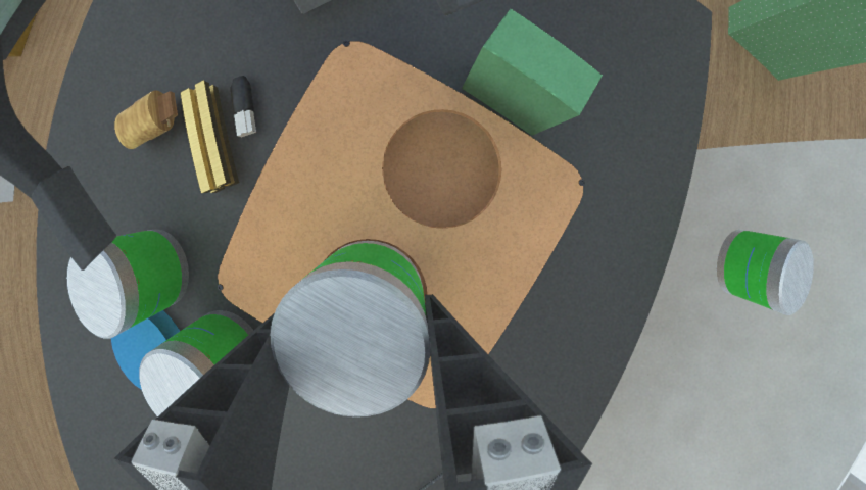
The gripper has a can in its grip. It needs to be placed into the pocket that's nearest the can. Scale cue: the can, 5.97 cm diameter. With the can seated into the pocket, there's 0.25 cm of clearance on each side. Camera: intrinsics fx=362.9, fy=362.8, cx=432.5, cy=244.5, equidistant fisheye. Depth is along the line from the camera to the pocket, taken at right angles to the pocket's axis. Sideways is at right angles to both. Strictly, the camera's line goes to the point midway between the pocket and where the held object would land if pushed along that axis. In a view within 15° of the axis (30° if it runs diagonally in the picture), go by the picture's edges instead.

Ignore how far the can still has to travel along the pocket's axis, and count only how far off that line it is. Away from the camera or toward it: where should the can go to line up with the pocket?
Away from it
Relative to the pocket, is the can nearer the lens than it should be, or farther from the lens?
Nearer
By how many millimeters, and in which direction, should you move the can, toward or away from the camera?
2 mm away from the camera
